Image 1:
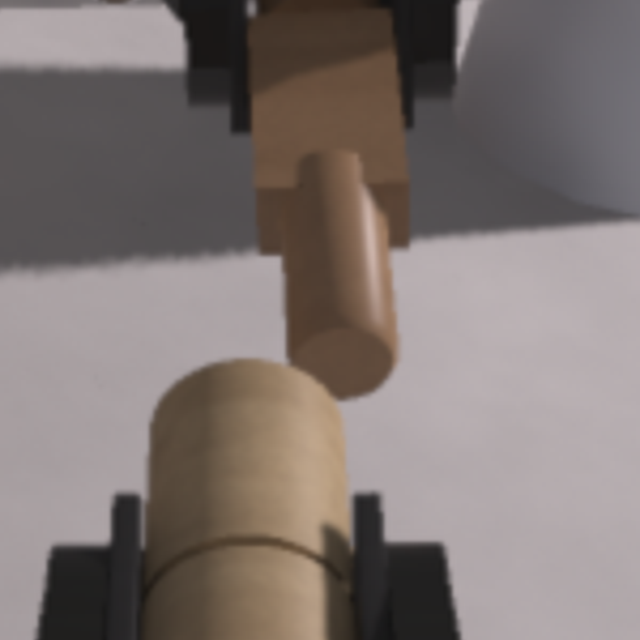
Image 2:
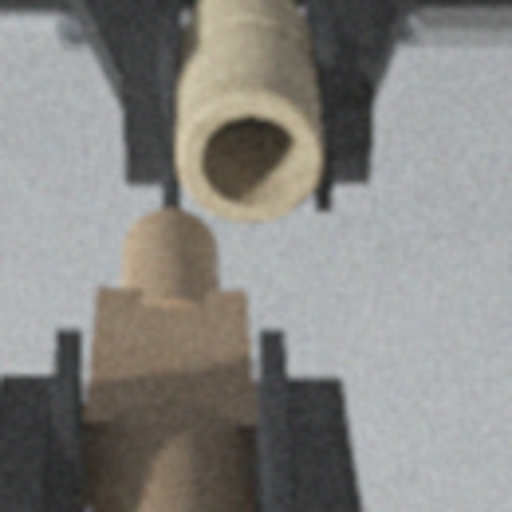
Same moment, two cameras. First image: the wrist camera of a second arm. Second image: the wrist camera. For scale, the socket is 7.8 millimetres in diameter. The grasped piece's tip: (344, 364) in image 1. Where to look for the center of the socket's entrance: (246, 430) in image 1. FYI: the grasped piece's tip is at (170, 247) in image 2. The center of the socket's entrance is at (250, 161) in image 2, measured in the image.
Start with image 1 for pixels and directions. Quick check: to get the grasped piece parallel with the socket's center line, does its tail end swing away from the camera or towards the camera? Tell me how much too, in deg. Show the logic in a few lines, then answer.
Leading end at (344, 364)
30 mm back along its center line: (322, 76)
If it were straight, that would be at (328, 106)
The difference has a component of 30.9 px towards the camera
At about 11.85 px/mm, that's 30.9 / 11.85 = 2.6 mm
Its tail end leans asin(2.6 / 30) = 5° that way, so its leading end points away from the camera
Final answer: away, 5°
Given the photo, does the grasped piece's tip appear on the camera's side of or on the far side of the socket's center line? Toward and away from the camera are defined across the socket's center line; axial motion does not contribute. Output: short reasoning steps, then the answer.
Image 1: leading end at (344, 364), socket at (246, 430)
Image 2: leading end at (170, 247), socket at (250, 161)
Let g be the gap along the axis, d the offset away from image 1's camera, and s the offset to the right in image 1
s ≈ 6.0 mm
In image 1 it looks 4.1 mm out along the axis: 0.64 g - 0.77 d + 0.03 s = 4.1
In image 2 it looks 6.1 mm out along the axis: 0.43 g + 0.9 d - 0.07 s = 6.1
Solving: g = 9.4 mm, d = 2.7 mm
Final answer: far side
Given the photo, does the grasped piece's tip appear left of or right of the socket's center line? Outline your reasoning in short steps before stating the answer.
Leading end at (344, 364), socket at (246, 430)
Gap along the axis ≈ 9.4 mm
Pushed straight in, it lands at (350, 463)
Its miss has a component of 102.2 px right
Scale that way ≈ 17.13 px/mm
Offset = 102.2 / 17.13 = 6.0 mm
Final answer: right
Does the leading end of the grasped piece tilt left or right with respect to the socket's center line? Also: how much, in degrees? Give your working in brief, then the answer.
Leading end at (344, 364)
30 mm back along its center line: (322, 76)
If it were straight, that would be at (328, 106)
The difference has a component of 5.4 px left
At about 13.91 px/mm, that's 5.4 / 13.91 = 0.4 mm
Its tail end leans asin(0.4 / 30) = 1° that way, so its leading end points right
Final answer: right, 1°
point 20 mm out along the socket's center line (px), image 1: (245, 232)
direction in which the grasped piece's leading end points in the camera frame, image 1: [0.02, 0.65, -0.76]
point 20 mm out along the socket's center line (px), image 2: (255, 285)
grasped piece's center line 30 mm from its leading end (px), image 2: (170, 437)
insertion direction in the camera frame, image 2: [0.02, -0.45, 0.90]
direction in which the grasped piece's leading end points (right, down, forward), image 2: [0.01, -0.37, 0.93]
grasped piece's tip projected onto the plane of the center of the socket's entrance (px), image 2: (172, 191)
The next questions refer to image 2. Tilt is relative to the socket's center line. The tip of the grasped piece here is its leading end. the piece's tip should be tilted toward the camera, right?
yes
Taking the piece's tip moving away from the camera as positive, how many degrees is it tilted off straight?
5°
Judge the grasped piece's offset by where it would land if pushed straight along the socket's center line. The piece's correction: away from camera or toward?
Toward the camera.
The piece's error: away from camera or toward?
Away from the camera.
